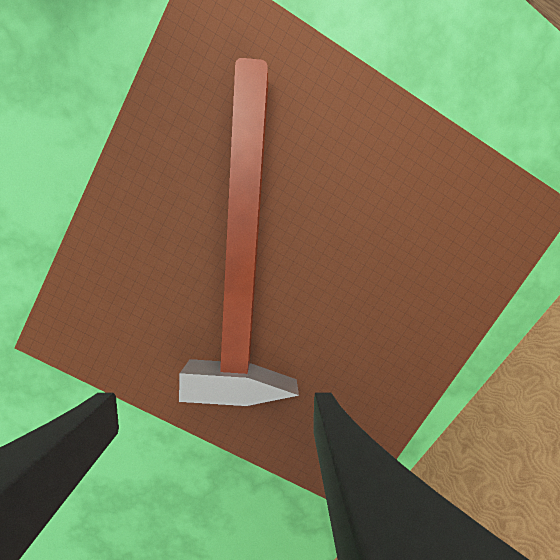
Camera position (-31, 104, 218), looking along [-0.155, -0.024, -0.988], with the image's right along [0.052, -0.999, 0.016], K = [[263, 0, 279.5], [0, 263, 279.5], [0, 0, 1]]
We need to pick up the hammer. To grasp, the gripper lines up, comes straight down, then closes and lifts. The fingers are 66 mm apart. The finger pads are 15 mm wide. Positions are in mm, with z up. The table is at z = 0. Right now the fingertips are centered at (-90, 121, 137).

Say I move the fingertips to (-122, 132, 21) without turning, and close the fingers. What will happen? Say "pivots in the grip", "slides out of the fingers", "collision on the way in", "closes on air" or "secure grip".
closes on air

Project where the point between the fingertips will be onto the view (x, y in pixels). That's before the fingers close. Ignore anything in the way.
(234, 352)

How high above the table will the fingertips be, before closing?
21 mm
